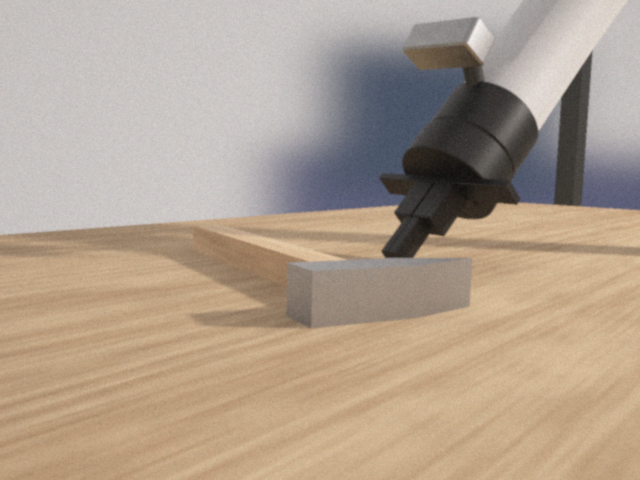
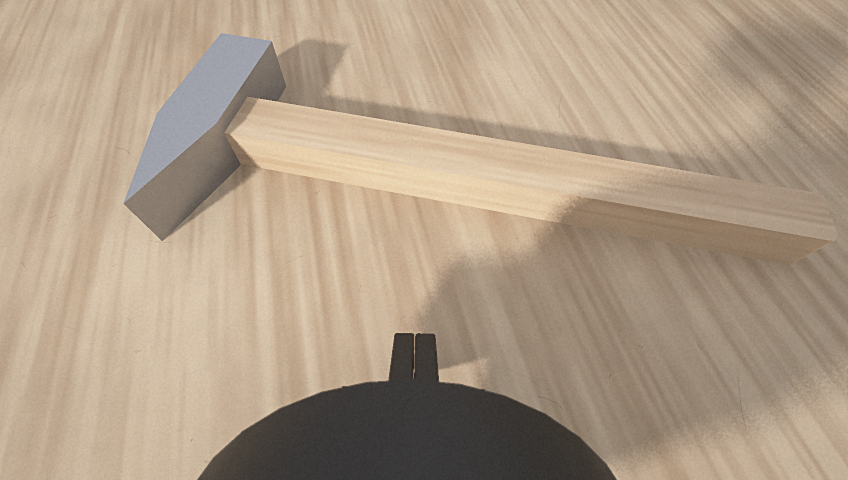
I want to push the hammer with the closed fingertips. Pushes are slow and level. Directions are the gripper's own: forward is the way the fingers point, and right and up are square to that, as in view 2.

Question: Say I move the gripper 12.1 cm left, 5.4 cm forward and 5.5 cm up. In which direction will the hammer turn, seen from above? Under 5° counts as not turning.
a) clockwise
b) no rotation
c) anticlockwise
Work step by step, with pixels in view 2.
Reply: The push goes from [414, 353] to [140, 169].
In view 2, it goes mostly left.
The center of mass is at [256, 123]. Projected to the push's height, it's at [260, 132].
The push's line passes below the center of mass.
Pushing left, below the center of mass, turns it clockwise.
Answer: a
